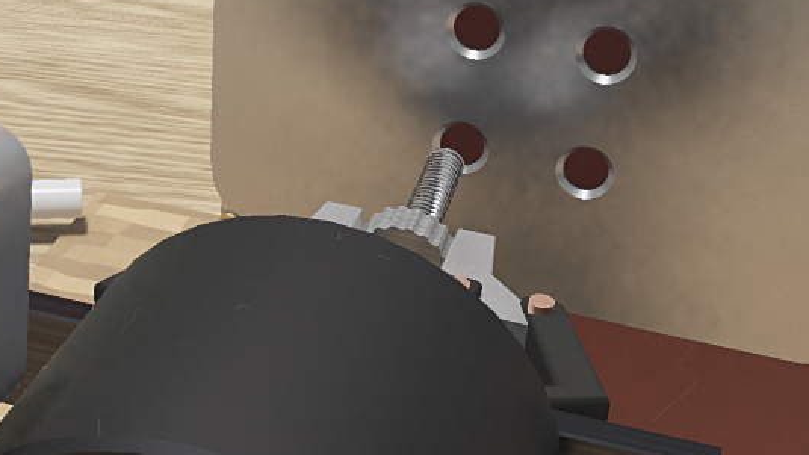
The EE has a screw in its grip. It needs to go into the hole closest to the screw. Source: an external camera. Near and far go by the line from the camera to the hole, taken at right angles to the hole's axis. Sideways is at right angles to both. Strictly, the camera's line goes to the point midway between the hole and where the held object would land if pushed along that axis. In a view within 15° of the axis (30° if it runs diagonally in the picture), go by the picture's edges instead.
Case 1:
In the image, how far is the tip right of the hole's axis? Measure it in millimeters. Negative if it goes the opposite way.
-1
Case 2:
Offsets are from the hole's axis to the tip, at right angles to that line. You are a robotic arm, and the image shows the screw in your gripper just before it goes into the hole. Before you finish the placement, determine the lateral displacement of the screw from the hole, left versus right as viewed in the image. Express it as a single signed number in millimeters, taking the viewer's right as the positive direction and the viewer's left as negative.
-1 mm
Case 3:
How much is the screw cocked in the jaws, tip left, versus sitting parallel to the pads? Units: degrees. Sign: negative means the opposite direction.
-1
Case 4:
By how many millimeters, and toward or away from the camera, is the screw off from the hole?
3 mm away from the camera.
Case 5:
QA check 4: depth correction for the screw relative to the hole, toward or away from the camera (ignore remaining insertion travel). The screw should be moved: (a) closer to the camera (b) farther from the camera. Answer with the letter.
a
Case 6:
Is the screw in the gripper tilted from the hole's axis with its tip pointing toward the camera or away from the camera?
Toward
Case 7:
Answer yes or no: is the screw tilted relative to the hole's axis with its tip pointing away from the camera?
No
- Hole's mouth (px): x=460, y=147
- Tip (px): x=446, y=162
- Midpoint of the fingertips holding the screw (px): x=406, y=251
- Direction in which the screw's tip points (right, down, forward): [0.28, -0.63, 0.73]
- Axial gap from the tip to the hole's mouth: 4 mm
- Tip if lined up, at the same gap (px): x=456, y=155
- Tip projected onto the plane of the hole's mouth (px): x=450, y=155
